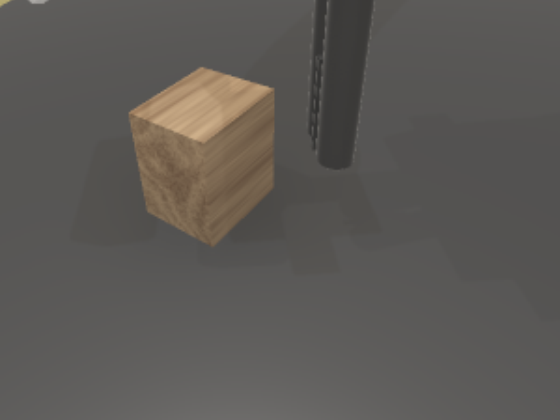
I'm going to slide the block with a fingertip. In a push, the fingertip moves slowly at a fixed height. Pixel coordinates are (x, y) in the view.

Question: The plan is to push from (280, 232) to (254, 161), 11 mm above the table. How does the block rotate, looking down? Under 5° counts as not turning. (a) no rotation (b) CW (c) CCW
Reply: c
